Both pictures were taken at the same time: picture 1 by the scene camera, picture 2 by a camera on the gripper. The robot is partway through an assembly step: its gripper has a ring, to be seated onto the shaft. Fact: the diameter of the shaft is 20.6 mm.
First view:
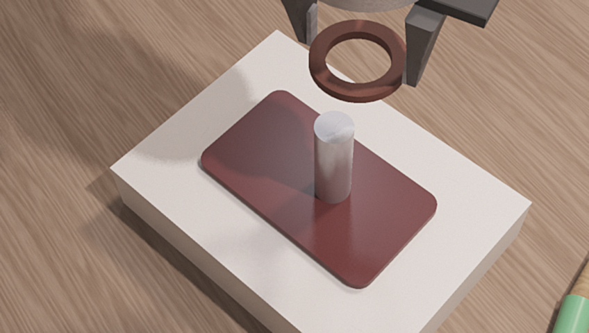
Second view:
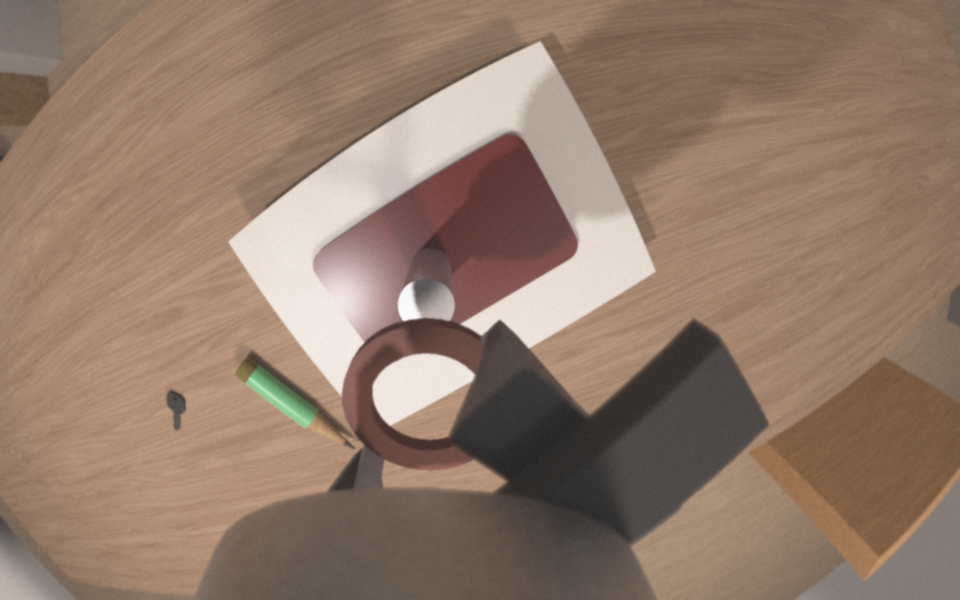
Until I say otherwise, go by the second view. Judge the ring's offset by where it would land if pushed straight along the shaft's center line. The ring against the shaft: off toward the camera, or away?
away
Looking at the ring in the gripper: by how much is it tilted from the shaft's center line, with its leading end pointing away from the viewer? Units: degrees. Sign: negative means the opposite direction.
0
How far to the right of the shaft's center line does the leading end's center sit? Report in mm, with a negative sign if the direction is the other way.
2
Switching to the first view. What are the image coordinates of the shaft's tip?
x=334, y=127
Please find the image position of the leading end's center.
x=358, y=64
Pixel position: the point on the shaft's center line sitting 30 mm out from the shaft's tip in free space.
x=335, y=90
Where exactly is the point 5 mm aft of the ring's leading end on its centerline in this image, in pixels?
x=358, y=57
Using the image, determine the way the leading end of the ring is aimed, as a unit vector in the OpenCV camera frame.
[0.02, 0.54, 0.84]
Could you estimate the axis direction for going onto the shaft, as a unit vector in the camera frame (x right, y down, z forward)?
[0.02, 0.54, 0.84]
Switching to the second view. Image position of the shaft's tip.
x=426, y=305
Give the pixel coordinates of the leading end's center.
x=427, y=395
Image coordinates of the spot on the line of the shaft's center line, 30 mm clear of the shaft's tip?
x=423, y=338
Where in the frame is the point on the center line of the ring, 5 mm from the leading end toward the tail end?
x=427, y=405
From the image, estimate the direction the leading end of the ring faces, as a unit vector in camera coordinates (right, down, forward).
[-0.11, -0.32, 0.94]
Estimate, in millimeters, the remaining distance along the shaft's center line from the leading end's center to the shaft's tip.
44 mm
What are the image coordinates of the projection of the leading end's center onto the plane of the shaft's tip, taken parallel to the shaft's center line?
x=430, y=333
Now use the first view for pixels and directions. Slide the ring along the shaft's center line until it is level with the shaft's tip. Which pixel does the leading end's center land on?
x=354, y=119
